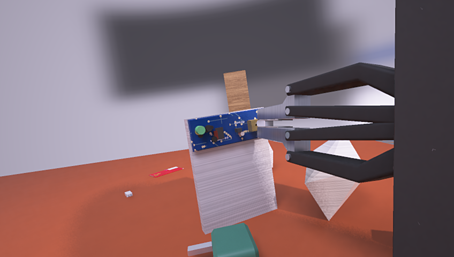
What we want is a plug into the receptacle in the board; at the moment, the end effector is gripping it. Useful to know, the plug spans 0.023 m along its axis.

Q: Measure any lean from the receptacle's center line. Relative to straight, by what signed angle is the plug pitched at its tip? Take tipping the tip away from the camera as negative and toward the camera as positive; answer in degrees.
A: -7°
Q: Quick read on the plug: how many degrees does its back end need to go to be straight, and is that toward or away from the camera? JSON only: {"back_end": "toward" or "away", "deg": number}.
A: {"back_end": "away", "deg": 7}
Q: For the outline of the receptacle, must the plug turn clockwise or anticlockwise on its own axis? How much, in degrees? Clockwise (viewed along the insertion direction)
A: Unclear from this view: probably between 25 degrees clockwise and 26 degrees anticlockwise. I'd look again from closer, or from another side.
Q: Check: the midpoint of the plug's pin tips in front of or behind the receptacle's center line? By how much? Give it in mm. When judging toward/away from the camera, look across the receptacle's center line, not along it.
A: in front, 0.3 mm
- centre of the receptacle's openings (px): (258, 124)
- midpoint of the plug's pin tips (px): (258, 123)
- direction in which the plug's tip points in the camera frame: [-0.27, -0.03, 0.96]
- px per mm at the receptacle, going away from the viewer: 0.9
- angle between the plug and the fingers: 6 degrees
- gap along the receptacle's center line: 0.4 mm
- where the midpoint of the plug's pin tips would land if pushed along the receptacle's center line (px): (257, 123)
